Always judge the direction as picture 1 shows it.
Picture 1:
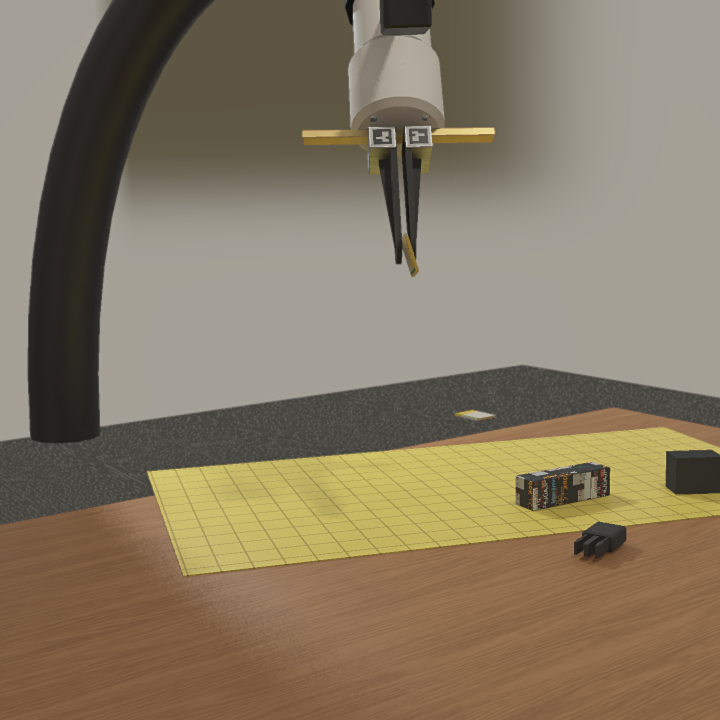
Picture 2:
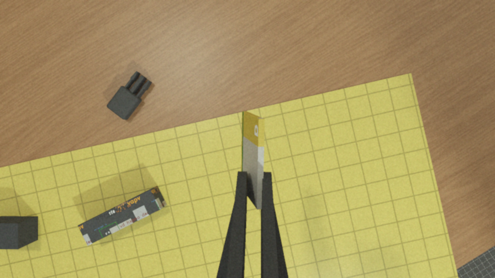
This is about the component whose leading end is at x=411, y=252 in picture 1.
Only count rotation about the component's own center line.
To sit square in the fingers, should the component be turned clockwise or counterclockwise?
Clockwise
